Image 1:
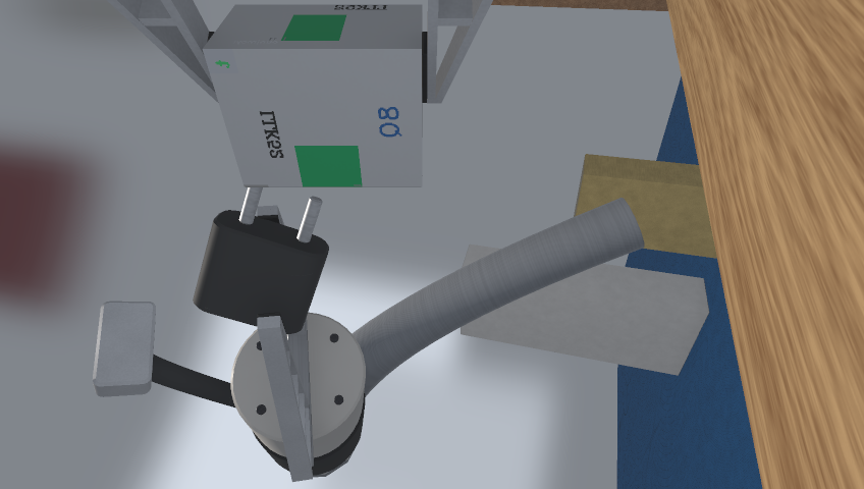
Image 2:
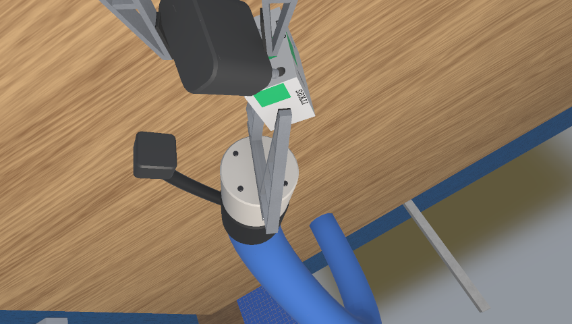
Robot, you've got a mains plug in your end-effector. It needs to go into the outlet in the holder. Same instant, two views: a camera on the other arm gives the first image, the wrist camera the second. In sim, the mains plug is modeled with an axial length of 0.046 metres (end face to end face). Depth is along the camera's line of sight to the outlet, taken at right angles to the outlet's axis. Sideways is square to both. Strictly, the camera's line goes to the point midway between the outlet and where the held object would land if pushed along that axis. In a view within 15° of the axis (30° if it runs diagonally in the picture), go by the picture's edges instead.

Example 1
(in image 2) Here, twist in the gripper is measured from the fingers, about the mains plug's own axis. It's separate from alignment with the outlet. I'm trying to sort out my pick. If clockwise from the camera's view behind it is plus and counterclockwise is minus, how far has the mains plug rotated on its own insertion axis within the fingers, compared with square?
-22°
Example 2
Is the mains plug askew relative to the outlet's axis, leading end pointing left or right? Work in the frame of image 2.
Right
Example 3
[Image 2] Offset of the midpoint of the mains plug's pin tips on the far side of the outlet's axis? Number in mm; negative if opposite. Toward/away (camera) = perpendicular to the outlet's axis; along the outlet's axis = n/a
-10.8
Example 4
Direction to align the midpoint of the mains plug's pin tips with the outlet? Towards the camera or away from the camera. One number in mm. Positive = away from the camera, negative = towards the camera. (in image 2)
10.8
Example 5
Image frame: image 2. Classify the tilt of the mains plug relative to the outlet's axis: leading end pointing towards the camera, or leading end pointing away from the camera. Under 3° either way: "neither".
Away
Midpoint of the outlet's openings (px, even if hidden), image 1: (315, 146)
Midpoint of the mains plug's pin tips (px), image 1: (287, 188)
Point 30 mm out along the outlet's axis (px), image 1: (328, 222)
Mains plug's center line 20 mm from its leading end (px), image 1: (270, 244)
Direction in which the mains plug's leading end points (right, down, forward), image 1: [0.36, -0.88, -0.30]
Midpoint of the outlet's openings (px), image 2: (276, 56)
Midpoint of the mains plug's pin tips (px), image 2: (268, 54)
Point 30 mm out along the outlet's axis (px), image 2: (252, 11)
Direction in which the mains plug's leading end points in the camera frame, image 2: [0.57, -0.13, 0.81]
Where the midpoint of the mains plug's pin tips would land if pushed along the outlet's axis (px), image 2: (279, 74)
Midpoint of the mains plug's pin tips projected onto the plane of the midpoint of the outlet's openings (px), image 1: (278, 147)
